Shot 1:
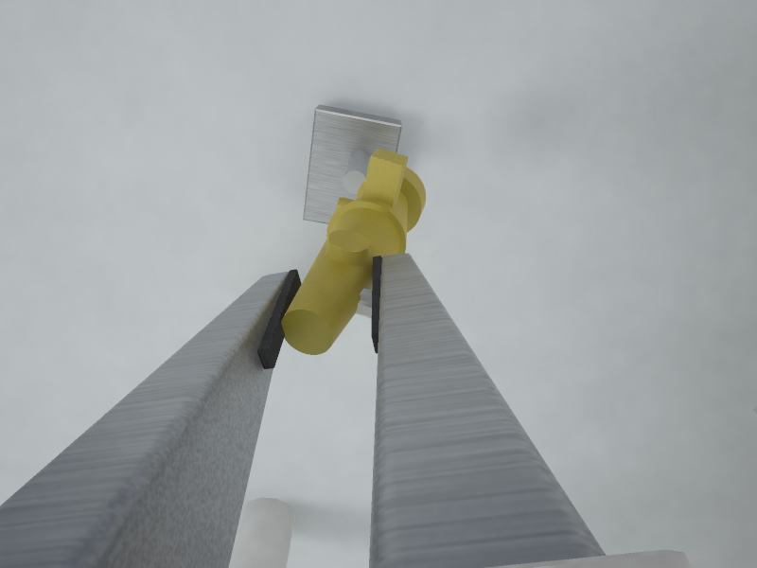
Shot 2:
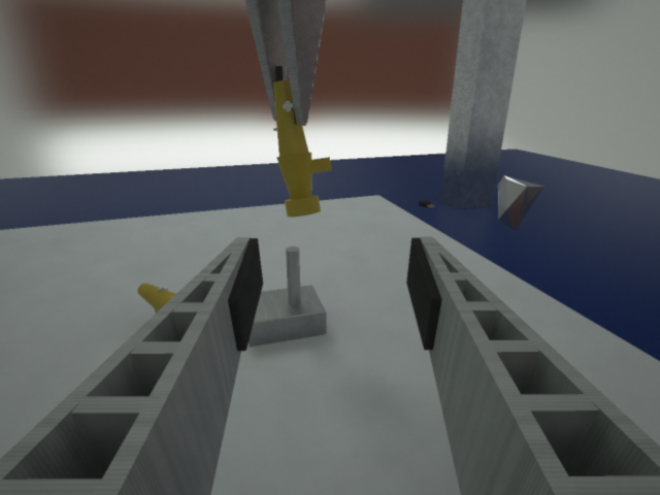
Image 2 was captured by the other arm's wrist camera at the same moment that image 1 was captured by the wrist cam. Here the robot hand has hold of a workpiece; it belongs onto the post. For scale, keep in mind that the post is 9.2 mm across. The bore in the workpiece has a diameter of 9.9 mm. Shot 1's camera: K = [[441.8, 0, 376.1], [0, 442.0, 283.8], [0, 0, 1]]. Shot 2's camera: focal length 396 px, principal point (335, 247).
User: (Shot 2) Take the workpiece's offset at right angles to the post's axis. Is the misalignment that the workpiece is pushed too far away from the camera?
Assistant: No
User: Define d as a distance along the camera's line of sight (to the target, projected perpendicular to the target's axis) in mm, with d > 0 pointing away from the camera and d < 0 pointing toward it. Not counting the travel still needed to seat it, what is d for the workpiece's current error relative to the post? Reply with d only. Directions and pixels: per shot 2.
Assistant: -13
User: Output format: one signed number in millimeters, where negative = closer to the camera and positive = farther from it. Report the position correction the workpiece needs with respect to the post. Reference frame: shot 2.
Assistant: 13
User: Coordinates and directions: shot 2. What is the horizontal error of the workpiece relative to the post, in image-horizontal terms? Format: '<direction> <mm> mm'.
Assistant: right 8 mm
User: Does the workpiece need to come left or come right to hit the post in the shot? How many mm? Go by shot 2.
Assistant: Left, 8 mm
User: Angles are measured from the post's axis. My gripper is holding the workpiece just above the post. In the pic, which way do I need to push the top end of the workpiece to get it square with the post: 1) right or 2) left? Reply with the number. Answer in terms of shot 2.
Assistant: 1
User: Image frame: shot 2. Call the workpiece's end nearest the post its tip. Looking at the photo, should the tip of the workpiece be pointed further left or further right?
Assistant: It should be pointed further left.
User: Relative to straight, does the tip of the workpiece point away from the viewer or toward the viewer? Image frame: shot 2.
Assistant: toward
